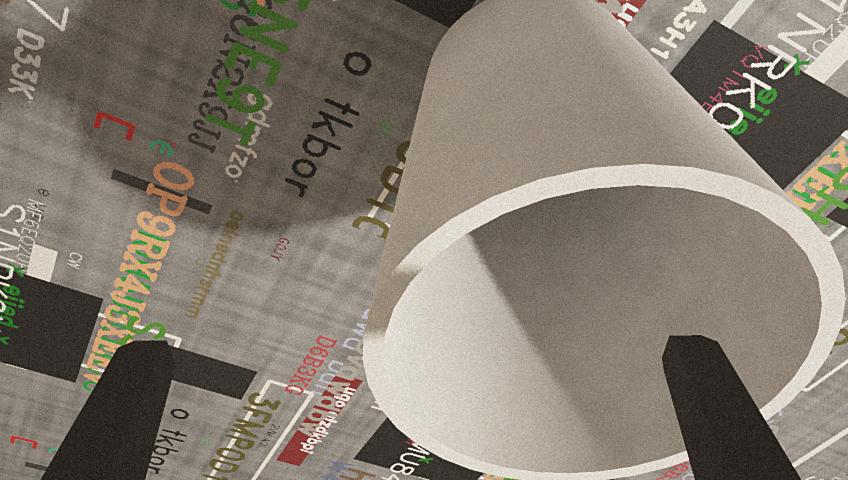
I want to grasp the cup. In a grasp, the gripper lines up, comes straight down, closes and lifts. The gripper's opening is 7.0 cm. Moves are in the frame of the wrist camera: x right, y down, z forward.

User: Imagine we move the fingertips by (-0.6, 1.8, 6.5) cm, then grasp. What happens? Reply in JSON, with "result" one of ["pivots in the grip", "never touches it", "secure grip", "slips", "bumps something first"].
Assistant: {"result": "bumps something first"}

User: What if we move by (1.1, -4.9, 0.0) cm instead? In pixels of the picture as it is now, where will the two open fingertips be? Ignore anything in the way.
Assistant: (251, 3) and (745, 0)
